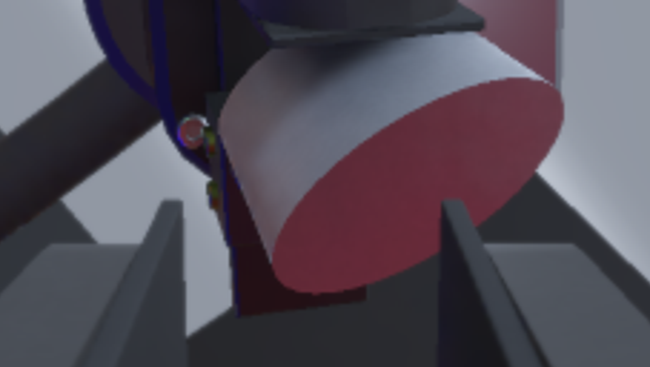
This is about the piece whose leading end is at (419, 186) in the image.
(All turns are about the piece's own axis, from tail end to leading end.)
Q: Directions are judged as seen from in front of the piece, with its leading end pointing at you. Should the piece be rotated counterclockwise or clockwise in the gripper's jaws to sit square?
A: Clockwise
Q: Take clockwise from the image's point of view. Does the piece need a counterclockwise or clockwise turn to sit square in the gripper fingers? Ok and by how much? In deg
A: 28.6° clockwise
